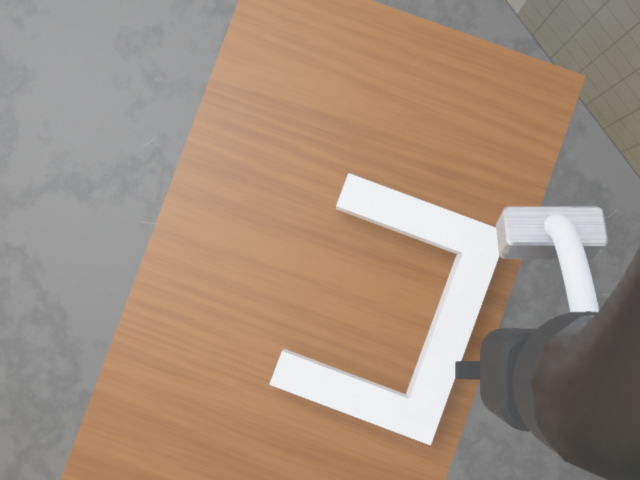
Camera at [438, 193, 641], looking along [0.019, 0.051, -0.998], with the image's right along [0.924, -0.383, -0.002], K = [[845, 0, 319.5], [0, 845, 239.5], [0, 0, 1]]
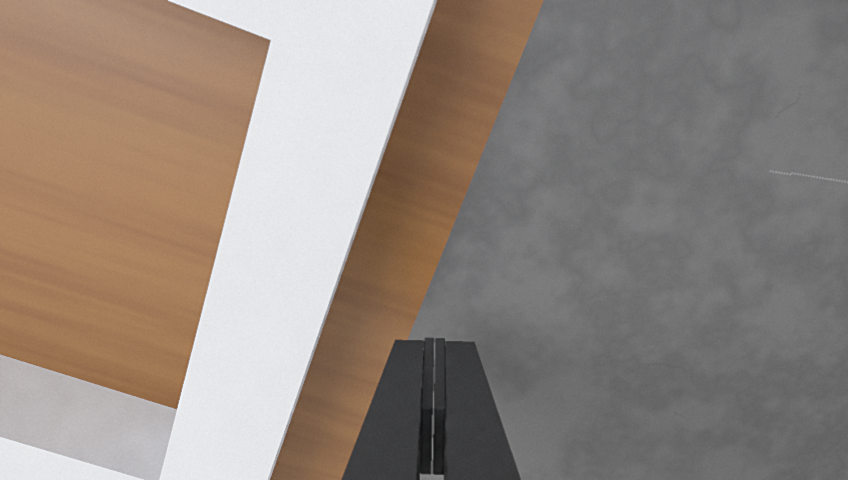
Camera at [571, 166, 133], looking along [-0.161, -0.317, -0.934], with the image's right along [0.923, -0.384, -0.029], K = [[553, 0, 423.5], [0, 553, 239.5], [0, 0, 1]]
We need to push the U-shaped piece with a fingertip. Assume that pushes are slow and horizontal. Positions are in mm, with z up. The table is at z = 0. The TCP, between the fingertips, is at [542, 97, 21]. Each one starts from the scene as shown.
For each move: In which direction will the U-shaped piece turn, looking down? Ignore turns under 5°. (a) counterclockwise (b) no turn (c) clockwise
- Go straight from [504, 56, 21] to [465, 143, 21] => c
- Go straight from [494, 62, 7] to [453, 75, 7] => c
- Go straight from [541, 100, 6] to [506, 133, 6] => b
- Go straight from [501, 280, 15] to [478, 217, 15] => a
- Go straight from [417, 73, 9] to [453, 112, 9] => b
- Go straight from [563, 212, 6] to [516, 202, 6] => a
